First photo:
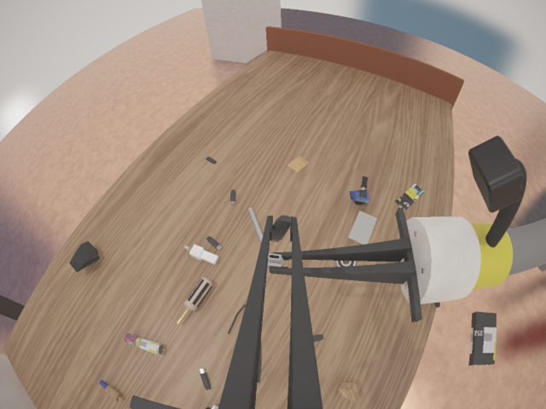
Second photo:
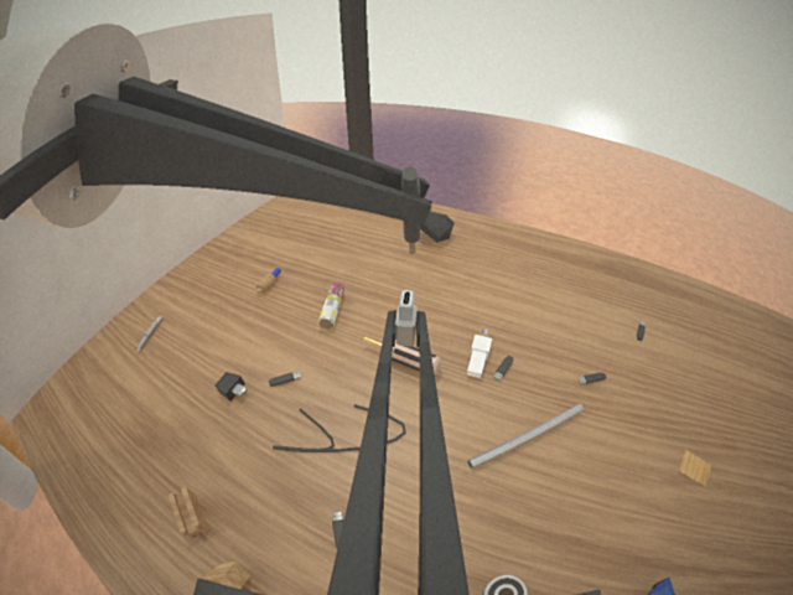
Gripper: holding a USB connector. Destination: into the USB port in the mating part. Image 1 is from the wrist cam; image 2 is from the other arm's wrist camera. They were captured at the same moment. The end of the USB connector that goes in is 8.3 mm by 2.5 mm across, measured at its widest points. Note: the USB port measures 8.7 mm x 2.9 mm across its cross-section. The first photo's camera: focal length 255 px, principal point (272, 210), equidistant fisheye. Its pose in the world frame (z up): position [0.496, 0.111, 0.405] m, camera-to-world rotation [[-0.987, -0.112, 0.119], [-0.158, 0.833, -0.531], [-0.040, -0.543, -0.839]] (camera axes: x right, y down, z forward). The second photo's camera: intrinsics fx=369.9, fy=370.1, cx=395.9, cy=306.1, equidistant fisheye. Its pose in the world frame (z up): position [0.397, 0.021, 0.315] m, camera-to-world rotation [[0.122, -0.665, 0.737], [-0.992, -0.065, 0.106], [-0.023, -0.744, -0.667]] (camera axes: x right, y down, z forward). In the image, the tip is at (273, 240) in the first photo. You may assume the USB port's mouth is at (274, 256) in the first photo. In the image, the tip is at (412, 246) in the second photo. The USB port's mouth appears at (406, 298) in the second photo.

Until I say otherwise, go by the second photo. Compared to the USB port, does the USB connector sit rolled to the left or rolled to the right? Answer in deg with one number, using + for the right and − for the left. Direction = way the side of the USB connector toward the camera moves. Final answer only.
6
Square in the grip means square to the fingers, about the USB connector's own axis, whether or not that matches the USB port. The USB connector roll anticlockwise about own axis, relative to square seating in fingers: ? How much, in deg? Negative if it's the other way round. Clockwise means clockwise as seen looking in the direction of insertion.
0
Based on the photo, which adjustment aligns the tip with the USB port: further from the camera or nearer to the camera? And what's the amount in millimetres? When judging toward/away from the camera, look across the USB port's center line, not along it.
0.2 mm further
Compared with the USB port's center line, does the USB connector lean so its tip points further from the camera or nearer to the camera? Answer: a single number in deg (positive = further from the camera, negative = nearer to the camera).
15
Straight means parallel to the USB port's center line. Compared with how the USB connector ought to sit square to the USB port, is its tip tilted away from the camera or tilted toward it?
Away from the camera
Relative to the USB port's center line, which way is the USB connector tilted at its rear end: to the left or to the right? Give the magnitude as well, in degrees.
2 degrees left
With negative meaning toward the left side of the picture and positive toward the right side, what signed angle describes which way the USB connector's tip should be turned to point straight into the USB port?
-2°
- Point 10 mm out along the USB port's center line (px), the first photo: (273, 251)
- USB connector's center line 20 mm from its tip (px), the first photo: (280, 228)
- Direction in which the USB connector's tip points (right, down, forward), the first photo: [-0.21, 0.49, 0.84]
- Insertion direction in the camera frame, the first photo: [0.04, 0.55, 0.83]
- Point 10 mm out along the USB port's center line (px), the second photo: (406, 279)
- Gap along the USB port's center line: 25.9 mm
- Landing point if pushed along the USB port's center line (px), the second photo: (411, 298)
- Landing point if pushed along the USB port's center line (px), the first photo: (274, 254)
